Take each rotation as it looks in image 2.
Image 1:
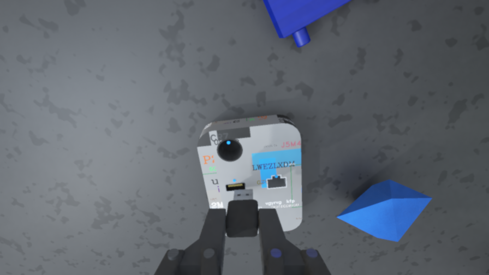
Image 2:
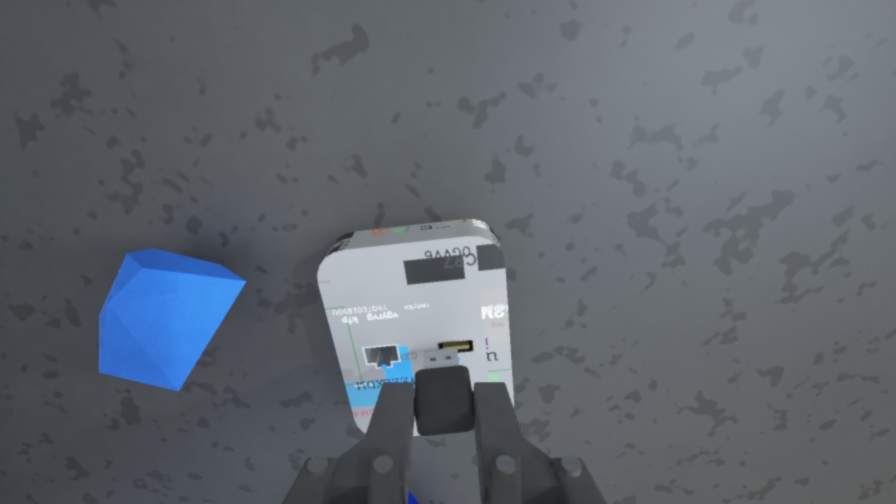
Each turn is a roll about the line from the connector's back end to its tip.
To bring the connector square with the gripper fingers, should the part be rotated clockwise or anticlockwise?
clockwise
